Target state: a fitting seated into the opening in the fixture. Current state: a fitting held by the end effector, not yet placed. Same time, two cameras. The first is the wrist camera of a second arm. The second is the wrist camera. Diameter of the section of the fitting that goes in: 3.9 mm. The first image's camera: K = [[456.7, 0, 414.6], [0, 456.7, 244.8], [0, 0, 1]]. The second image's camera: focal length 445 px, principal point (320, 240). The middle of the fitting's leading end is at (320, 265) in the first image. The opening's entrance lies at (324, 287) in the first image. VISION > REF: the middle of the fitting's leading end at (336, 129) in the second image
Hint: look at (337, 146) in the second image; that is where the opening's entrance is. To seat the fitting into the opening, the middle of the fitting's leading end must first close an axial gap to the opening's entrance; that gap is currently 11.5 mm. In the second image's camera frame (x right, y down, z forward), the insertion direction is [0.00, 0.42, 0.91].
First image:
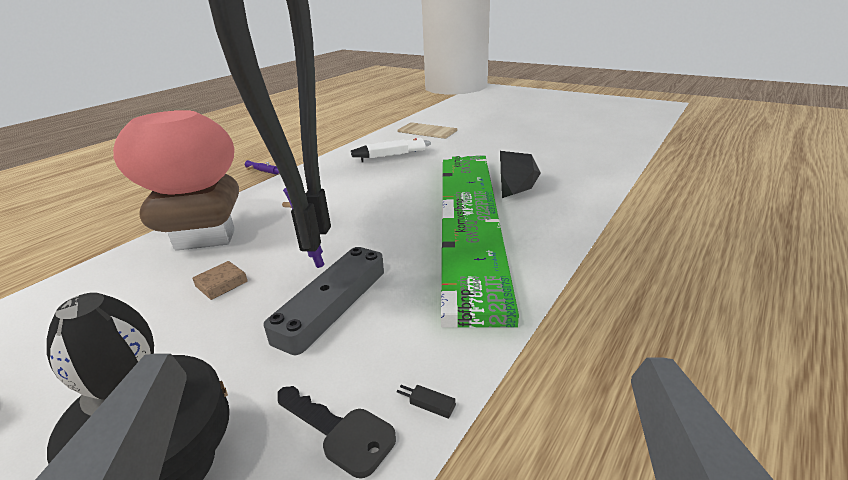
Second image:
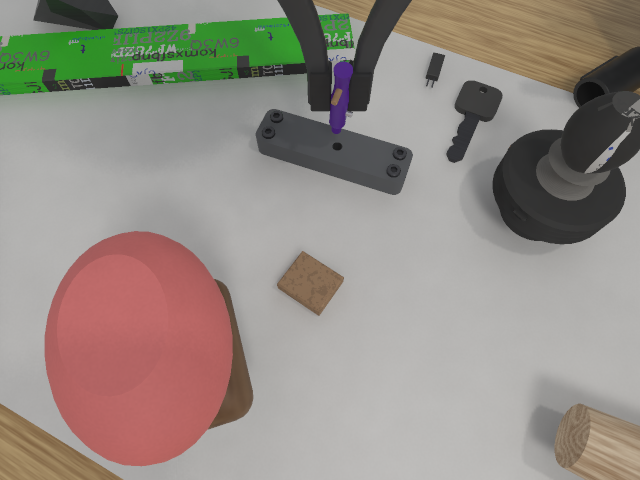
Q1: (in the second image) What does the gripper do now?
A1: Tilt the fitting's top 8.5° further from the camera, pivoting on its tip. Move the fitting 0.8 mm to the right and 0.6 mm further from the camera. Then guide it straight in.
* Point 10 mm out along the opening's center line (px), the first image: (321, 269)
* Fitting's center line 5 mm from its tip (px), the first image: (316, 255)
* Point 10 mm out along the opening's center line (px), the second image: (338, 131)
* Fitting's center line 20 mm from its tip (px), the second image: (339, 101)
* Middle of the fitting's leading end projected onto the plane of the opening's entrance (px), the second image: (335, 147)
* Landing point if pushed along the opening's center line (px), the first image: (324, 286)
